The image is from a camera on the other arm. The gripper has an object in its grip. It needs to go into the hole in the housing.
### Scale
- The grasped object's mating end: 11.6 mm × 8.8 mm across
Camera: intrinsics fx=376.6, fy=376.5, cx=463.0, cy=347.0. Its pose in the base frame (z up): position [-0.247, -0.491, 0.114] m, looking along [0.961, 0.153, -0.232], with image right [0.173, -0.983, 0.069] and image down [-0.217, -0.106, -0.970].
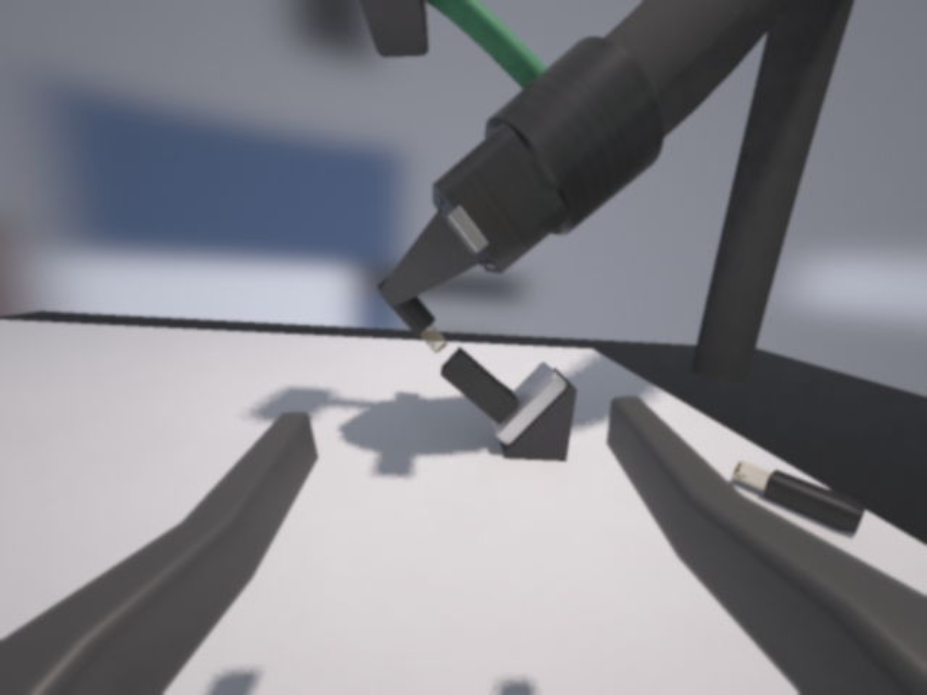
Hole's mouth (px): (450, 360)
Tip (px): (442, 346)
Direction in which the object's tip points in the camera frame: [0.63, 0.75, 0.22]
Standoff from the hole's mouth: 9.2 mm
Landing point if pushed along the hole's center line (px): (454, 356)
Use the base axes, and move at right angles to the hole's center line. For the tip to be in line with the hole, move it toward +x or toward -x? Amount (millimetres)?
Can't tell exactly from this view: somewhere between 2.0 mm -x and 9.0 mm +x. A closer look or another angle would help.
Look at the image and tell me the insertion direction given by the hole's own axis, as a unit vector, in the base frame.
[0.16, -0.77, -0.62]
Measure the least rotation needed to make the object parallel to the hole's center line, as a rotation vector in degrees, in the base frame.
[-9, -1, -1]
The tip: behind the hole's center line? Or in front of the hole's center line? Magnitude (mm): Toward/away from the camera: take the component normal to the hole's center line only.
Hard to tell from this view: somewhere between 16.0 mm in front and 4.0 mm behind. A closer look or another angle would help.
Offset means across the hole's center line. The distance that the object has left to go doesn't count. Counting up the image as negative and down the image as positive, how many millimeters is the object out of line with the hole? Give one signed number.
-3.1 mm
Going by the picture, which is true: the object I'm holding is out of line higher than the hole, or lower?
higher
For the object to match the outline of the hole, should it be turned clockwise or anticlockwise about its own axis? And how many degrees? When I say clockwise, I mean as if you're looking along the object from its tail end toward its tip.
Unclear from this view: somewhere between 15° clockwise and 19° anticlockwise. A closer look or another angle would help.
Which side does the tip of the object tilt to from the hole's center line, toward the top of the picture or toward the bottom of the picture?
Down
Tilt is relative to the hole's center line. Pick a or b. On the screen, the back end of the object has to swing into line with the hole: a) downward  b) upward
a
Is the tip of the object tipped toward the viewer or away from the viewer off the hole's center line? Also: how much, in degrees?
Away, 3°
